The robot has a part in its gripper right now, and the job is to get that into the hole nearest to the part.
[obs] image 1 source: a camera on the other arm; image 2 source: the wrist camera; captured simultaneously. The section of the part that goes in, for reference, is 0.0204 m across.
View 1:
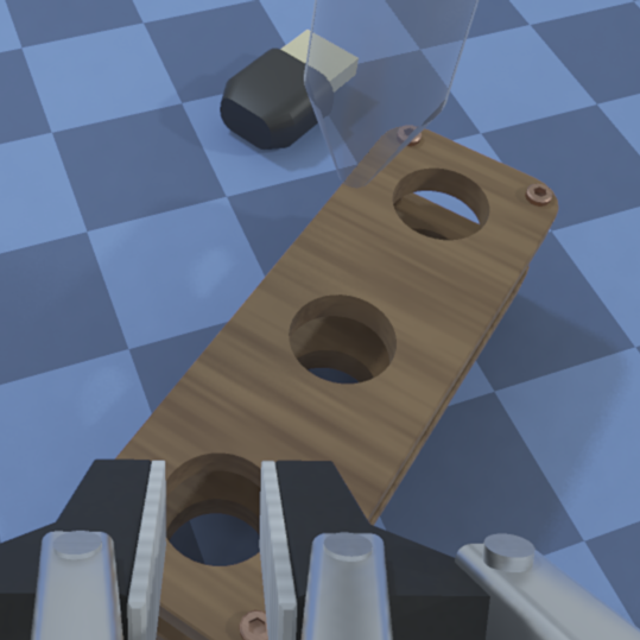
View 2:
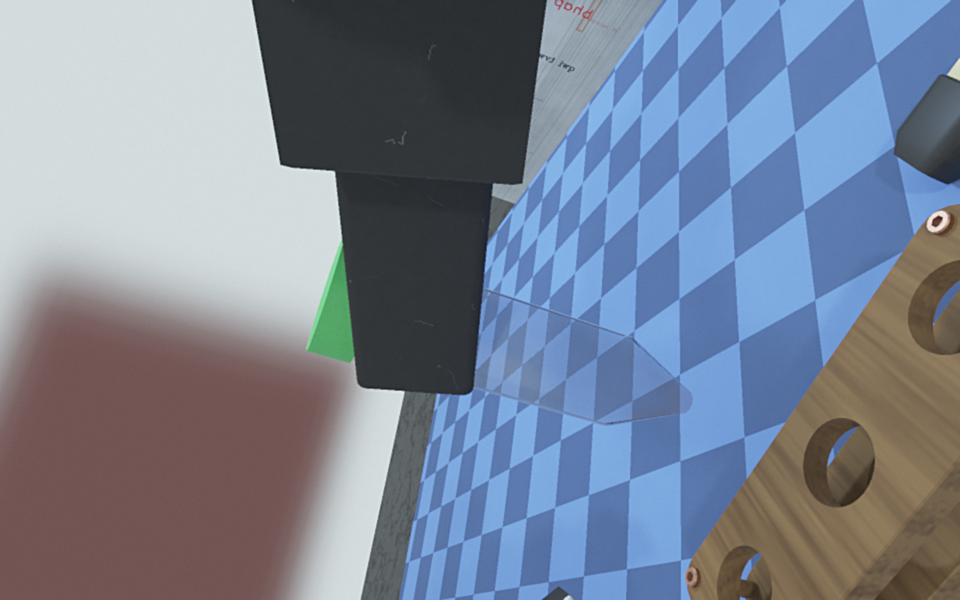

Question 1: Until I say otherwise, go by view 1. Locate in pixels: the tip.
[354, 176]
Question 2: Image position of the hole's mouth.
[342, 337]
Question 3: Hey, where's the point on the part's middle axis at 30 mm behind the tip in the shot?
[392, 10]
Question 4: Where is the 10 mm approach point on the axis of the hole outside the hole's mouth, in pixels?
[350, 307]
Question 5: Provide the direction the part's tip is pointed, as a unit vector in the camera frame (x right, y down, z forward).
[-0.03, 0.55, 0.84]
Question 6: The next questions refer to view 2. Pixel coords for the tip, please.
[685, 402]
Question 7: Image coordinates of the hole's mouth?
[836, 461]
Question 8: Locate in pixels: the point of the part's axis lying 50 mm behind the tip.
[482, 338]
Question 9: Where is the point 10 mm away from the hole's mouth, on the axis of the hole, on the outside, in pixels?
[802, 451]
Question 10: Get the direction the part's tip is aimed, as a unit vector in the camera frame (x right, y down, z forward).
[0.92, 0.30, 0.25]
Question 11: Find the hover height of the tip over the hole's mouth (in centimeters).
4.0 cm
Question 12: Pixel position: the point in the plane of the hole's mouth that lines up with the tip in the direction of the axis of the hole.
[828, 444]
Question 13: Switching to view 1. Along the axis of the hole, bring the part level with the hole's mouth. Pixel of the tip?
[324, 321]
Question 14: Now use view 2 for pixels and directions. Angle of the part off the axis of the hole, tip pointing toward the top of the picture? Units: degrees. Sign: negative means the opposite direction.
-0.6
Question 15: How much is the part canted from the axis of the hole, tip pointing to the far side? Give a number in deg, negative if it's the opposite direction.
0.8
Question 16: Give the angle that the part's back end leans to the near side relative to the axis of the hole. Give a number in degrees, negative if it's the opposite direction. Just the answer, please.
0.8
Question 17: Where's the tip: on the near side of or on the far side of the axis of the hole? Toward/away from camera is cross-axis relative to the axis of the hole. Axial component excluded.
far side
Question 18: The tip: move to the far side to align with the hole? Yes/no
no
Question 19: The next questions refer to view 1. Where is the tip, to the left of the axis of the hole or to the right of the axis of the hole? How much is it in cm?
left, 0.4 cm
